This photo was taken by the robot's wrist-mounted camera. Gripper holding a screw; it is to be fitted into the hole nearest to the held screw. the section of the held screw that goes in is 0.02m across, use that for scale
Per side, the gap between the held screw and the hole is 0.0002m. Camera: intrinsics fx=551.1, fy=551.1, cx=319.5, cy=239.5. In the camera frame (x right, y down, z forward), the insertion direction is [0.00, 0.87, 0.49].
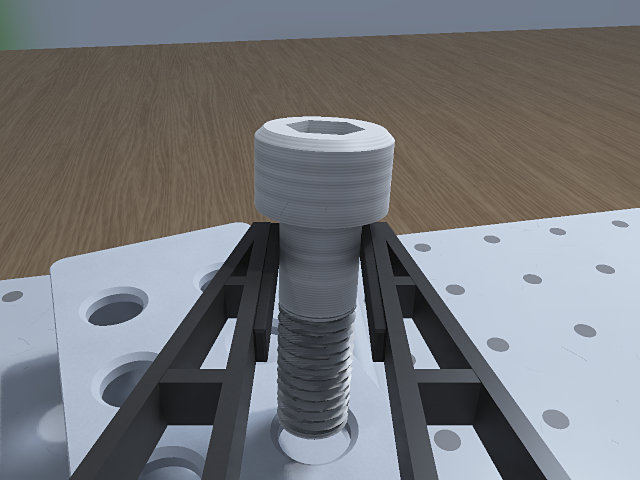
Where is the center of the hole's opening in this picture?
(314, 428)
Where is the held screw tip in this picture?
(312, 416)
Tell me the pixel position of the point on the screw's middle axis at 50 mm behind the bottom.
(319, 248)
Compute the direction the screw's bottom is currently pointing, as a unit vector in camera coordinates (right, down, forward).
[-0.04, 0.93, 0.37]
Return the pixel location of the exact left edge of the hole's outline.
(277, 428)
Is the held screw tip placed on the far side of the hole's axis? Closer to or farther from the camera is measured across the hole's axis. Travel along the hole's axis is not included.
Yes
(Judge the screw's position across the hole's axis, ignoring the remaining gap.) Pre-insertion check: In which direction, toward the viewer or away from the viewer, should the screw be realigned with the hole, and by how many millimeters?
Toward the viewer, 0.7 mm
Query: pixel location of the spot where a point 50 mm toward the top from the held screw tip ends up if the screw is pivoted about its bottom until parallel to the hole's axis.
(311, 260)
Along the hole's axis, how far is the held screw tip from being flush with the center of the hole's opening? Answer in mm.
3.9 mm
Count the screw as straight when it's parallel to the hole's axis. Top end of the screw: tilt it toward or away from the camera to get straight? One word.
toward
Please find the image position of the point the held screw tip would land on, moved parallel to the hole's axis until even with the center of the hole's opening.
(312, 426)
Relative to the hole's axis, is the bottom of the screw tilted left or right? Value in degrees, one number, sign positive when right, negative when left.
-2.4
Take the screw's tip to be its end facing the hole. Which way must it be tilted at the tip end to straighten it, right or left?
right
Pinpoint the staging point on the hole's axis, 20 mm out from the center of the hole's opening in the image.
(314, 373)
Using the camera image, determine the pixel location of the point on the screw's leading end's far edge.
(312, 395)
